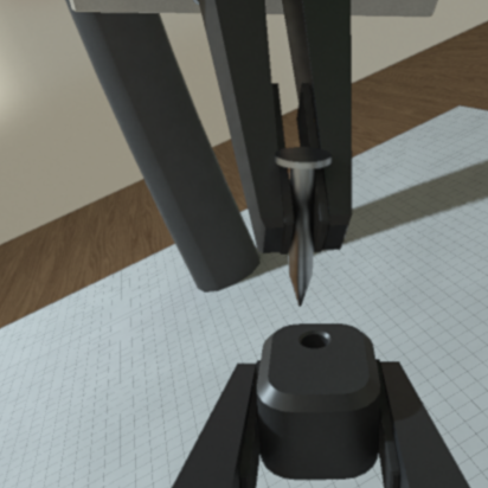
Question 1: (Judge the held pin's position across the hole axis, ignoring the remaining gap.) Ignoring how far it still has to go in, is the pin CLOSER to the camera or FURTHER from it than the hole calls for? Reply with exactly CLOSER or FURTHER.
CLOSER
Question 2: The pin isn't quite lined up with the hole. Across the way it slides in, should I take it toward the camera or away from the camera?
away
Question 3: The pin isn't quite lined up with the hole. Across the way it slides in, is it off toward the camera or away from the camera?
toward
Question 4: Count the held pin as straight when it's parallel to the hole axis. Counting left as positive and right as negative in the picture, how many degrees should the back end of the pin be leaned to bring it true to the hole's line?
2°
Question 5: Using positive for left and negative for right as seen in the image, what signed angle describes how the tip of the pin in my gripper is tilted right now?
2°
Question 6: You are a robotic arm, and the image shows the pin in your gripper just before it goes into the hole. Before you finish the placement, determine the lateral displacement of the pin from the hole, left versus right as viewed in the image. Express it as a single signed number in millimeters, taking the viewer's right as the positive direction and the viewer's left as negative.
-2.6 mm
